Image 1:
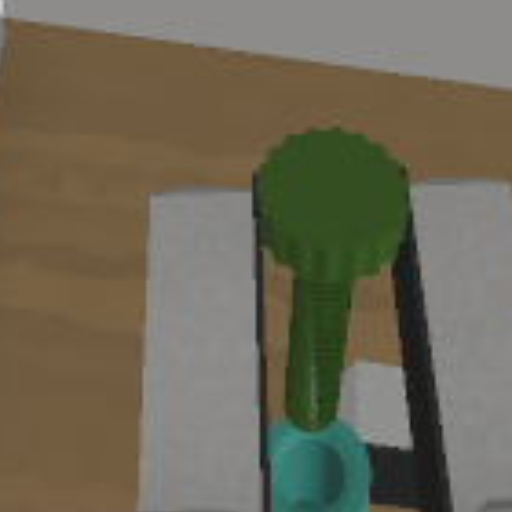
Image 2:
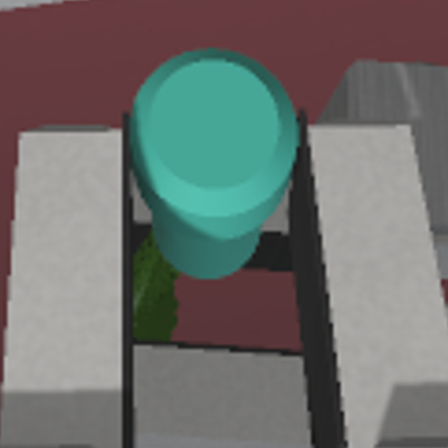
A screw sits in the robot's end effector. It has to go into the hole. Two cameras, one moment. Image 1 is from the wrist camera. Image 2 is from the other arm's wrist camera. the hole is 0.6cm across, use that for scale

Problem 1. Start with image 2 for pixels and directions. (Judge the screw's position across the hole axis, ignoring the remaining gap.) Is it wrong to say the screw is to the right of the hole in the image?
Yes

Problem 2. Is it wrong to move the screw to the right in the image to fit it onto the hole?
No

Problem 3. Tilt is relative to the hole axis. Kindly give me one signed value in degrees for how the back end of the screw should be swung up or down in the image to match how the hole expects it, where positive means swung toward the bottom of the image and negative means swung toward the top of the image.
-3°

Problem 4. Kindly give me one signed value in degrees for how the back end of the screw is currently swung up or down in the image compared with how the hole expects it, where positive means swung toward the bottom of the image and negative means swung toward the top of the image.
+3°
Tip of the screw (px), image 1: (310, 407)
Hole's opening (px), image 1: (313, 471)
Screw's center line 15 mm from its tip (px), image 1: (321, 299)
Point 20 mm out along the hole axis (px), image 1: (316, 386)
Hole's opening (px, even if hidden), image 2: (206, 221)
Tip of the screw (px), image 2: (176, 237)
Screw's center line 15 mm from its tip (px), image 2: (146, 280)
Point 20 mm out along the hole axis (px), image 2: (202, 271)
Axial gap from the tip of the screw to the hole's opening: 7.3 mm
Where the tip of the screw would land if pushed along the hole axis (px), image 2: (176, 218)
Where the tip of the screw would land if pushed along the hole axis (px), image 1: (309, 436)
